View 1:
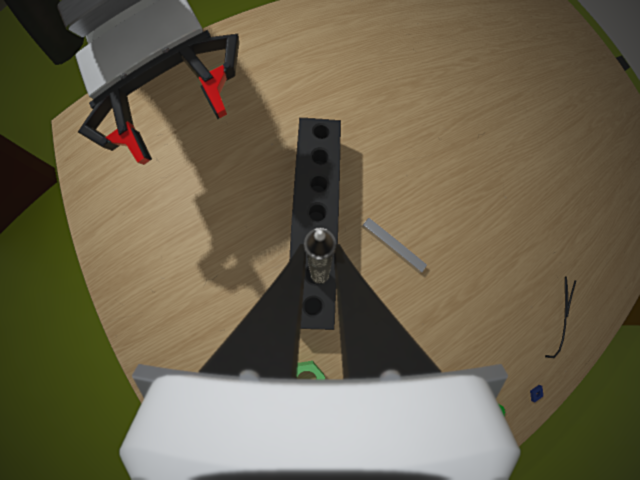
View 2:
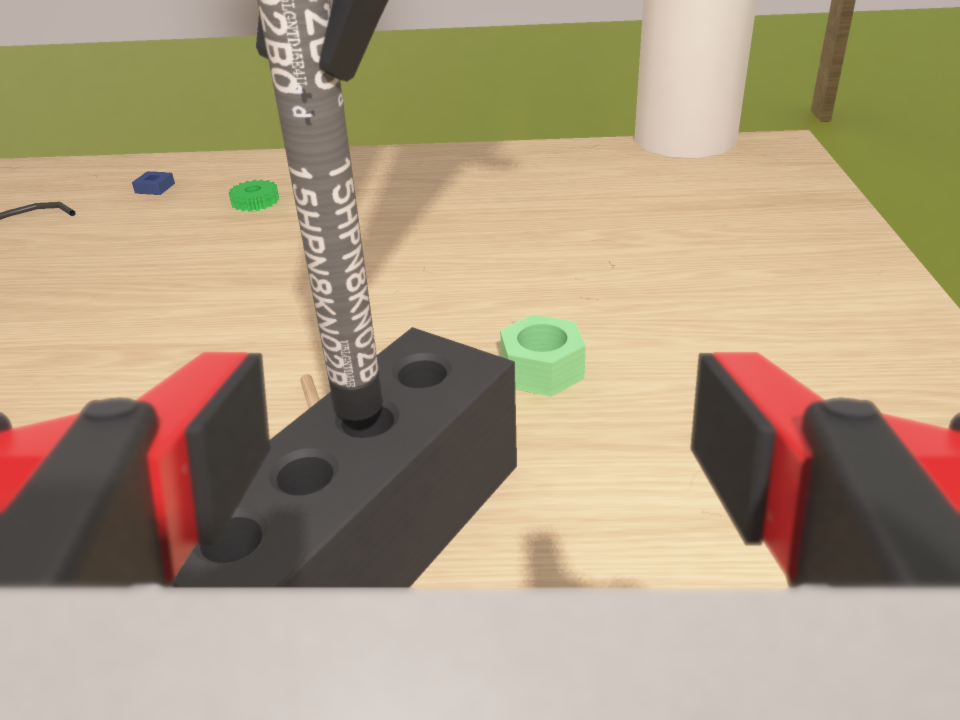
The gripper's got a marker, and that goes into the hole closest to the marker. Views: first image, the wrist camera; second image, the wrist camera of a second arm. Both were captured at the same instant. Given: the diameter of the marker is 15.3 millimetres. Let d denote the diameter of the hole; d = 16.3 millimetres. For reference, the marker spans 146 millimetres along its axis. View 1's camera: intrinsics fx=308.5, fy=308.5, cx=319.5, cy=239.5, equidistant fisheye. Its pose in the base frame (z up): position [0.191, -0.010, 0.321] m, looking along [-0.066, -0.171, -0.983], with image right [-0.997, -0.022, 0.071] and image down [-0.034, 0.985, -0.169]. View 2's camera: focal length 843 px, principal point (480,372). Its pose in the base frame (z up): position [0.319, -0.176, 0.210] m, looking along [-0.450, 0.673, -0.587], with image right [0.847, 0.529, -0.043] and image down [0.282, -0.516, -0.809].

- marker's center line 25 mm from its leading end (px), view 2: (348,343)
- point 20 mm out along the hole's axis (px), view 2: (358,364)
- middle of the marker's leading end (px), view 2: (358,405)
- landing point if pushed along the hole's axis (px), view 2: (359,409)
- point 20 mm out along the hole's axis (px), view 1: (316,273)

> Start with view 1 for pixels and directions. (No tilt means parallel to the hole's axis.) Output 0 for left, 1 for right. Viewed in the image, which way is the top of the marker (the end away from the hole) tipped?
0

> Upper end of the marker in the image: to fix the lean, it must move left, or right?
right
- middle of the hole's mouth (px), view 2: (367,416)

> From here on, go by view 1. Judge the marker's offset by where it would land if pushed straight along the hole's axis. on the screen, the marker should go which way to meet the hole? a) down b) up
b

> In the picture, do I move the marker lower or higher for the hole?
Move it higher in the picture.
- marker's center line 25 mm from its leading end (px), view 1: (319,272)

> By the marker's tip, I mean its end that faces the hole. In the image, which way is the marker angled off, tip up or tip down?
Tip down

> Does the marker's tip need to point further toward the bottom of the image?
No
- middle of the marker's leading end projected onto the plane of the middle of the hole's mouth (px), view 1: (319,276)
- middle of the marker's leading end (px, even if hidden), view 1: (319,276)
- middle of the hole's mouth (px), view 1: (315,274)
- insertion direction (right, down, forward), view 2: [0.04, 0.81, 0.59]

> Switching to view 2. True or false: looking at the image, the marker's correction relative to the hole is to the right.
True

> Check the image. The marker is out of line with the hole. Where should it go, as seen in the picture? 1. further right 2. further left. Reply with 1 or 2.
1
